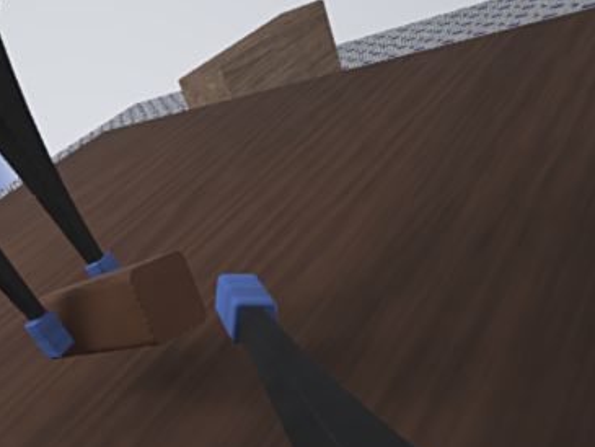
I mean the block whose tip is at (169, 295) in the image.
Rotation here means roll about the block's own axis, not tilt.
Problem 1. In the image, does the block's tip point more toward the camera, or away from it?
Toward

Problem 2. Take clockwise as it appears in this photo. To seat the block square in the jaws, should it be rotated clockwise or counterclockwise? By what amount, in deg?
Counterclockwise, 18 degrees

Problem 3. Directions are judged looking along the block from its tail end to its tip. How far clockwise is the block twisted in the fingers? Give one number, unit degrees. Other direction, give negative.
-18

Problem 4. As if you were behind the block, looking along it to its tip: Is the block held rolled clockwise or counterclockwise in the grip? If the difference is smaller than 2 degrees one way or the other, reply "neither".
Counterclockwise
